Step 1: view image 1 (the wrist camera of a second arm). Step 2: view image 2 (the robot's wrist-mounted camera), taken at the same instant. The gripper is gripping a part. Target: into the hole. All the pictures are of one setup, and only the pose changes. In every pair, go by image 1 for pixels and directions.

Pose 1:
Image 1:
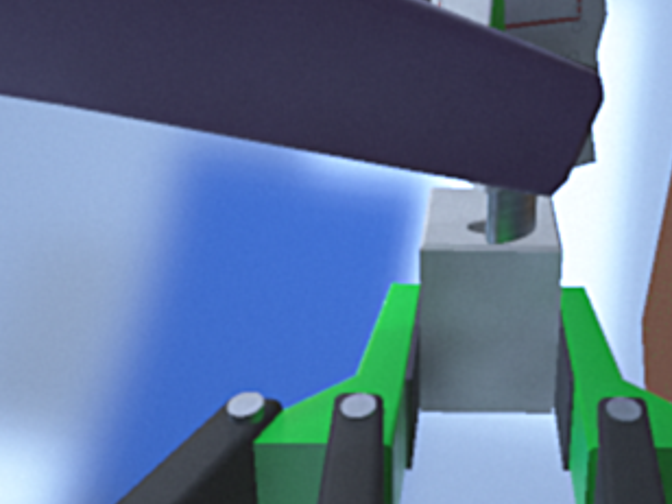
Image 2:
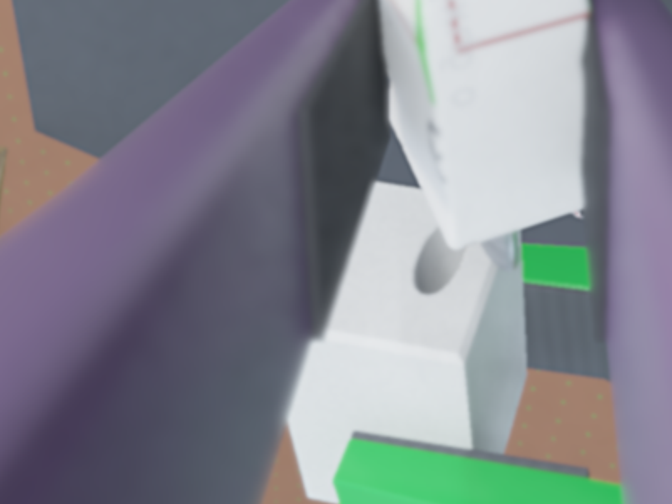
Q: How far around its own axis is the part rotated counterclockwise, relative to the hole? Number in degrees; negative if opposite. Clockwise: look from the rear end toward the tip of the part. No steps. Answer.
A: 35.3
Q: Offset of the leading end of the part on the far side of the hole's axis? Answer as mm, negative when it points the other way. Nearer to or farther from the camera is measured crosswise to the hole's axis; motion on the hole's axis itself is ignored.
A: -6.1
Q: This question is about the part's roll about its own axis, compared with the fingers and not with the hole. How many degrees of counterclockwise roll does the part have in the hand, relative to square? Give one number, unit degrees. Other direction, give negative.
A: 21.8
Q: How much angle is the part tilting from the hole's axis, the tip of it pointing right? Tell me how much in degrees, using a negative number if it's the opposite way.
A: 0.2

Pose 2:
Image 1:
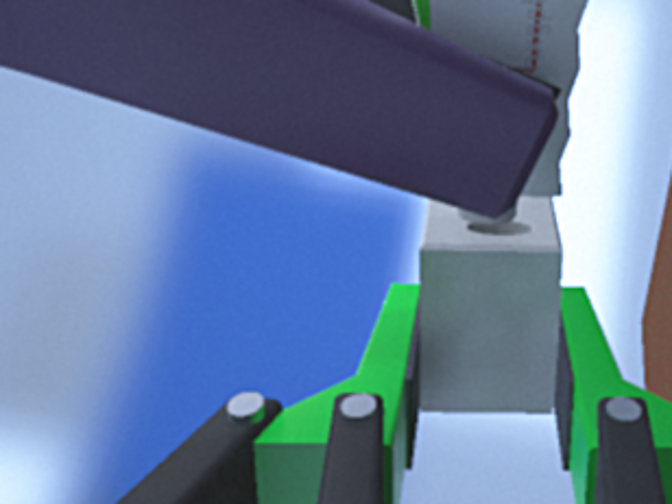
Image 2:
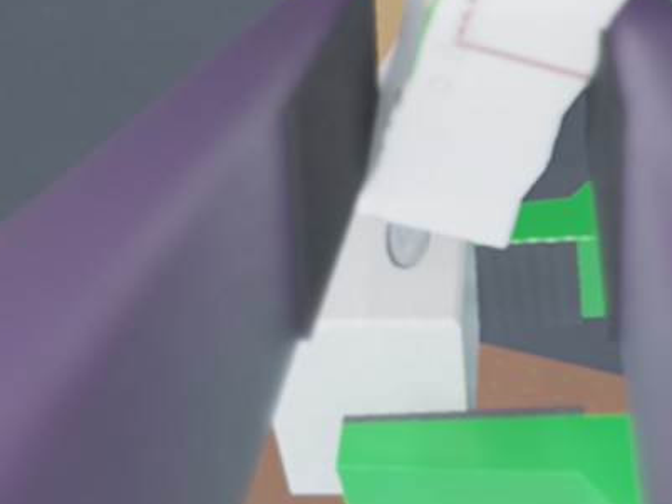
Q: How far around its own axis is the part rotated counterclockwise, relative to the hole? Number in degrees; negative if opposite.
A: 0.0
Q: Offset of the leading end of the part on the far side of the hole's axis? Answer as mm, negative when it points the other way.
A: -0.2
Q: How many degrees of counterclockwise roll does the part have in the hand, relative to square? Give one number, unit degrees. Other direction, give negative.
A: 0.1
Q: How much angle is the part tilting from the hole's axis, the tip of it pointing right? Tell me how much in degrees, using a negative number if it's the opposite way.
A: -1.1

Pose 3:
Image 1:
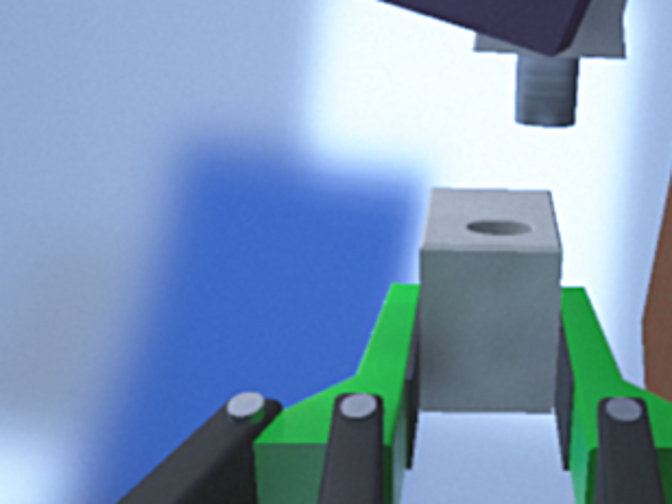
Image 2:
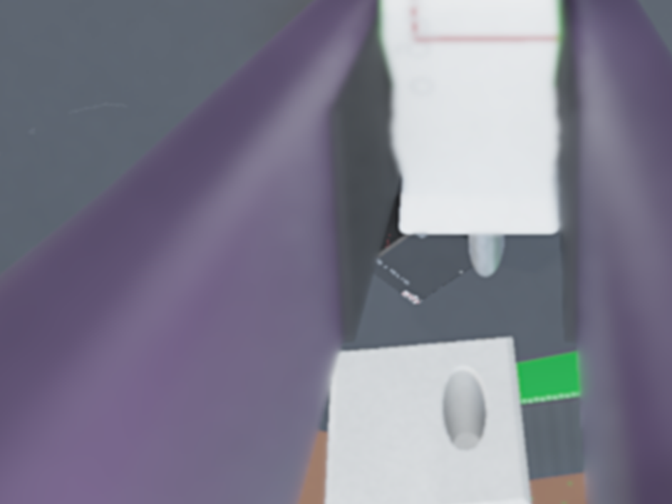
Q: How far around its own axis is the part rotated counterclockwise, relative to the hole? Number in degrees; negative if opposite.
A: -6.1
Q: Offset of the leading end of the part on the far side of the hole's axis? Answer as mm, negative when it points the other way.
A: -3.2
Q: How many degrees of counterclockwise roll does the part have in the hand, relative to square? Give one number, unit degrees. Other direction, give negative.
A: 0.0
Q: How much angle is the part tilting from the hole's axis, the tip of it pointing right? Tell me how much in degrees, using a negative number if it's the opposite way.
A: 0.0

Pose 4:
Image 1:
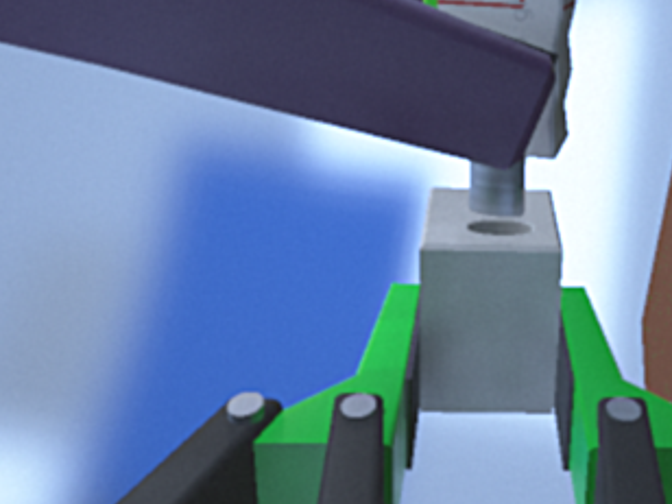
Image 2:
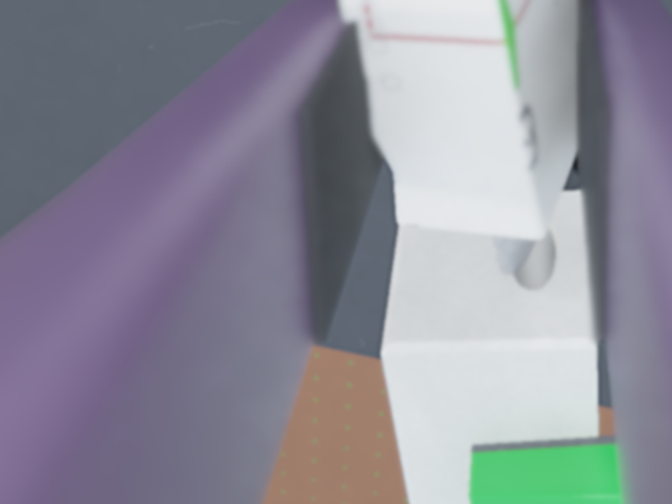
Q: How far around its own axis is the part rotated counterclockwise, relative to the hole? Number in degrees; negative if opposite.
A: -15.4
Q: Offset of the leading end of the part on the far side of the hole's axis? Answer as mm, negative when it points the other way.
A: 1.5
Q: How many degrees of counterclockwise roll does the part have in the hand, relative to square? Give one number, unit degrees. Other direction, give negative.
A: -15.7
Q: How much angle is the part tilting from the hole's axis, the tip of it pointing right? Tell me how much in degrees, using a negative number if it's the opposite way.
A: -0.2

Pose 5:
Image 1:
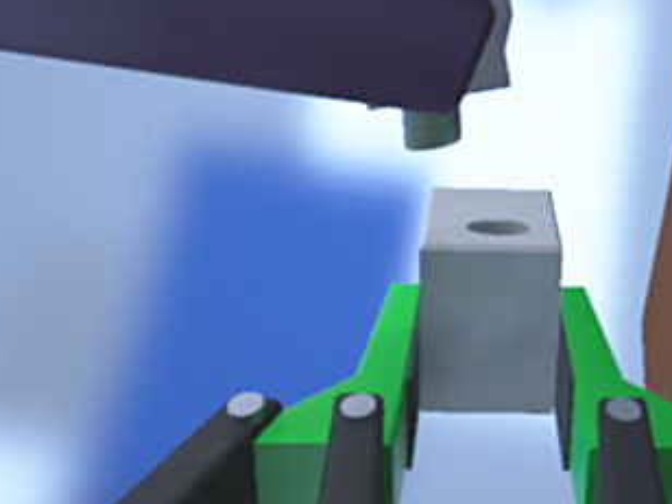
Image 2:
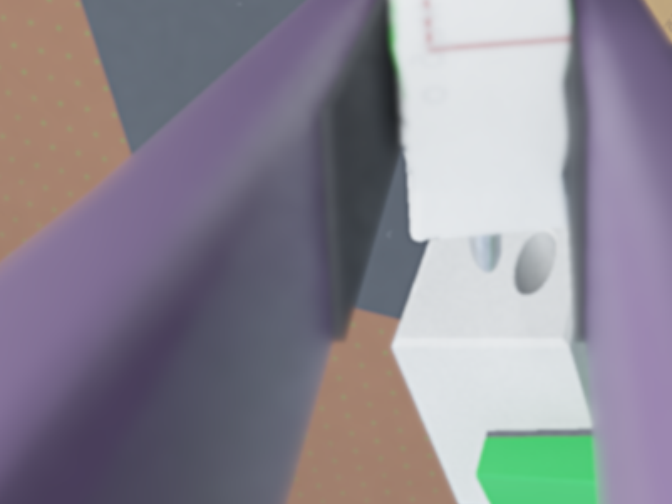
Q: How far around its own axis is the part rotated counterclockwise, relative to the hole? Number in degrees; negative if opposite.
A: 17.7
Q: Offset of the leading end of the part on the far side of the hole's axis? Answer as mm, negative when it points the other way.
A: 0.4
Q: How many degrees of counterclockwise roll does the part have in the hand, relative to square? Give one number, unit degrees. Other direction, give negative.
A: 7.2
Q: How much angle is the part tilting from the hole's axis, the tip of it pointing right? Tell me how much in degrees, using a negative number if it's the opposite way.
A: 1.6

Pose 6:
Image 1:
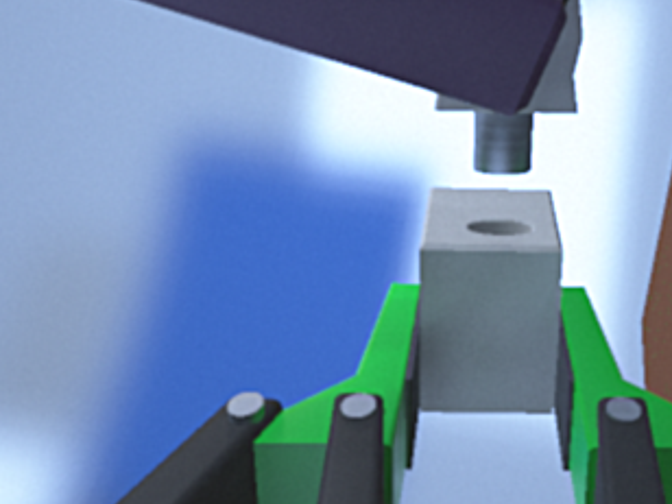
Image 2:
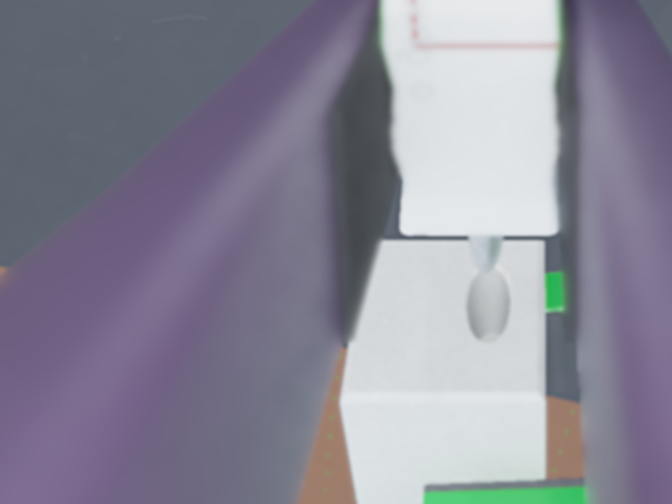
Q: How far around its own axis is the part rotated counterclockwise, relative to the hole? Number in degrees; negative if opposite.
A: 0.0
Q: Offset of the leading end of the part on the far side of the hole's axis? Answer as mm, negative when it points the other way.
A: 0.0
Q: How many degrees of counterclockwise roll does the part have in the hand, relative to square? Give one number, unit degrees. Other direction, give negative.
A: 0.0
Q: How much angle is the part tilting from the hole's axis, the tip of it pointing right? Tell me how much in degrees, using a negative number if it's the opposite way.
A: 0.0
